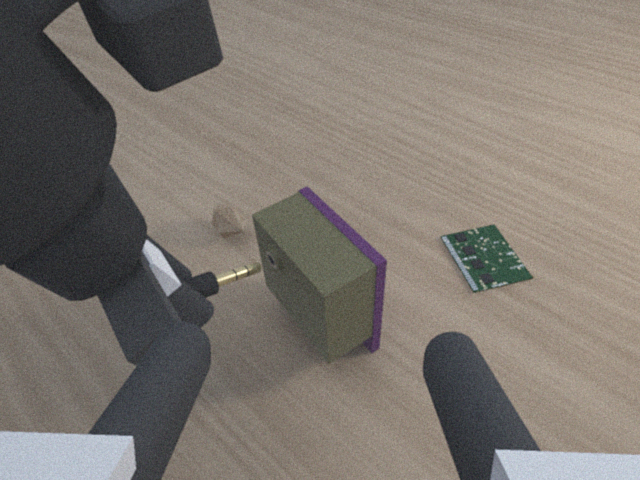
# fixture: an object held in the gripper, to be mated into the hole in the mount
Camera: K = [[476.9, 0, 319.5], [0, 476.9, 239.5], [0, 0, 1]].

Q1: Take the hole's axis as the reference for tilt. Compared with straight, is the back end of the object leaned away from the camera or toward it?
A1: Toward the camera
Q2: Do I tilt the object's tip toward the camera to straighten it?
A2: Yes.
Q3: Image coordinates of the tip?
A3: (259, 266)
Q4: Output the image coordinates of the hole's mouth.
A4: (271, 260)
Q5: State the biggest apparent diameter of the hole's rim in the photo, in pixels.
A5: 12 px
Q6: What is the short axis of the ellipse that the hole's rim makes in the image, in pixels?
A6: 3 px
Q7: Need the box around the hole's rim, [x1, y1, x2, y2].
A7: [268, 254, 274, 265]
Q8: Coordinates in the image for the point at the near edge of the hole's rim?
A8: (272, 259)
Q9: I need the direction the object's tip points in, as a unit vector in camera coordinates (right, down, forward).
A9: [0.72, -0.24, 0.65]
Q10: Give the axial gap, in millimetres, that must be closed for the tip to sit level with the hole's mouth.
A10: 8.0 mm
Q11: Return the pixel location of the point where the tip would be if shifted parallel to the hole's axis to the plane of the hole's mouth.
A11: (271, 260)
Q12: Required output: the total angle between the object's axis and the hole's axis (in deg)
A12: 20.9°
